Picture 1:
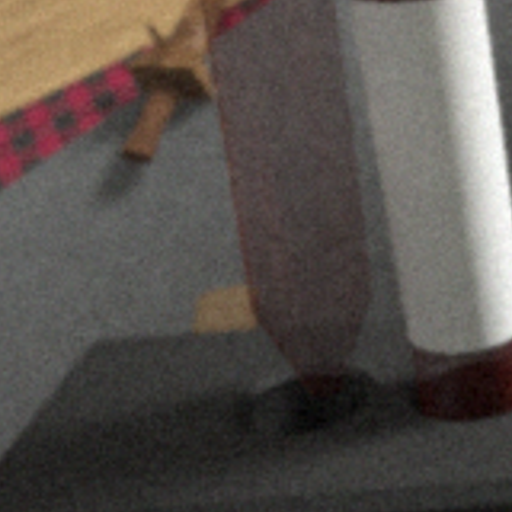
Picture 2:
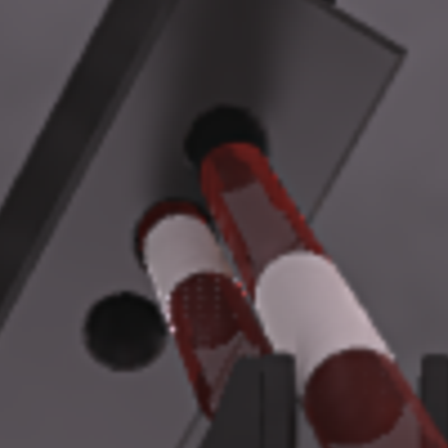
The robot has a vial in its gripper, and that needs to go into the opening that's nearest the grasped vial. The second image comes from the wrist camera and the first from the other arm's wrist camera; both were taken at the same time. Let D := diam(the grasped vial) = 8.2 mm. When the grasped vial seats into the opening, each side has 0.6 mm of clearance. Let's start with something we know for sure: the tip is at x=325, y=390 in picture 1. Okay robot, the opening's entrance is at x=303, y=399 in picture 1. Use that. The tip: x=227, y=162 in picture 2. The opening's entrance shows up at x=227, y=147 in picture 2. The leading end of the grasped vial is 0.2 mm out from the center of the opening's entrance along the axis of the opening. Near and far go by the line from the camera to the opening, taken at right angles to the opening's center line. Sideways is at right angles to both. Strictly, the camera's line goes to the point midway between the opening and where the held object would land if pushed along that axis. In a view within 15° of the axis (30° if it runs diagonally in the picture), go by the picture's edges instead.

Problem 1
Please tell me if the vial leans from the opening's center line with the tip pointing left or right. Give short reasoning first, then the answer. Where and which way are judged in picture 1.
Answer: Tip at x=325, y=390
20 mm back along its center line: x=287, y=130
If it were straight, that would be at x=272, y=132
The difference has a component of 15.2 px right
At about 15.75 px/mm, that's 15.2 / 15.75 = 1.0 mm
Its rear end leans asin(1.0 / 20) = 3° that way, so its tip points left
Answer: Left

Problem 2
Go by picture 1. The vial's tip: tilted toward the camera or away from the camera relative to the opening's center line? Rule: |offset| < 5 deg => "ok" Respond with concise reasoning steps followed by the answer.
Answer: If it were straight, the vial would be seen about 63° from end-on
It's seen about 63° from end-on
Its rear end leans 63 - 63 = 0°
Answer: ok

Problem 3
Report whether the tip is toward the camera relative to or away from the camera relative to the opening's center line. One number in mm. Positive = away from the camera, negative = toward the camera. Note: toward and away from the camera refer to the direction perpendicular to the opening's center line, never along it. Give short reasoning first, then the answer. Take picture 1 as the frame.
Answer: Picture 1: tip at x=325, y=390, opening at x=303, y=399
Picture 2: tip at x=227, y=162, opening at x=227, y=147
Let g be the gap along the axis, d the offset away from picture 1's camera, and s the offset to the right in picture 1
s ≈ 1.6 mm
In picture 1 it looks 0.3 mm out along the axis: 0.89 g + 0.46 d = 0.3
In picture 2 it looks -1.0 mm across the axis (right is positive): 0.69 d - 0.72 s = -1.0
Solving: g = 0.2 mm, d = 0.2 mm
Answer: 0.2

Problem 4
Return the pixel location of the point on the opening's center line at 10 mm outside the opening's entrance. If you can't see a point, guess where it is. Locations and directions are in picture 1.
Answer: x=276, y=275

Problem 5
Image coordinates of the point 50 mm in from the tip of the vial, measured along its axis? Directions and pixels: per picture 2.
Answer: x=300, y=297

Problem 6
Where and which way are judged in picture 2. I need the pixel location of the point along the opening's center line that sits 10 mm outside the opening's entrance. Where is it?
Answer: x=239, y=164

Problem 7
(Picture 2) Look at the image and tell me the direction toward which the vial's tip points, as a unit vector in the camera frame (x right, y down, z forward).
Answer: [-0.25, -0.39, 0.88]

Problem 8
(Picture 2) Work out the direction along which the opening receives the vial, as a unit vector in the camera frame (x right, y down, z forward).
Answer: [-0.25, -0.35, 0.90]

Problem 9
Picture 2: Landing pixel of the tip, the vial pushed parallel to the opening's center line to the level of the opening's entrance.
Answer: x=226, y=161

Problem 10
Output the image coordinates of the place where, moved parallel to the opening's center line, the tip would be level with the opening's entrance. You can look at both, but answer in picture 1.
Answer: x=326, y=392
